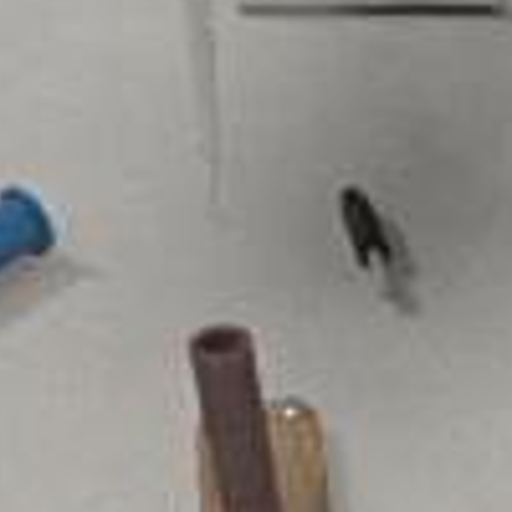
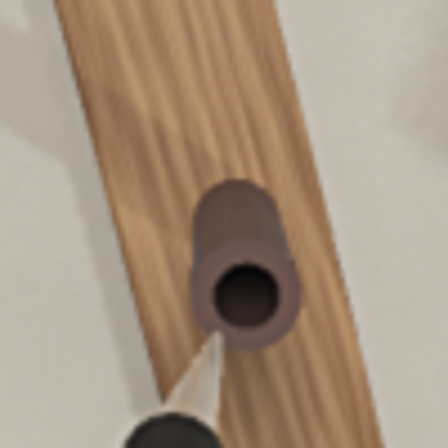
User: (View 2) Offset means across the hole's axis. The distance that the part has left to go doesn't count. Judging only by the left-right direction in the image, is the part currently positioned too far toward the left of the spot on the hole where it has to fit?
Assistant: Yes

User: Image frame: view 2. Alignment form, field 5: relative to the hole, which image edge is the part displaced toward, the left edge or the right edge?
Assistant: Left edge

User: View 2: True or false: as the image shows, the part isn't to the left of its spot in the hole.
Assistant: False

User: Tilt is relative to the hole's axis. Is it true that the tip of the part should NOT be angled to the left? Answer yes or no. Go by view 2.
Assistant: no
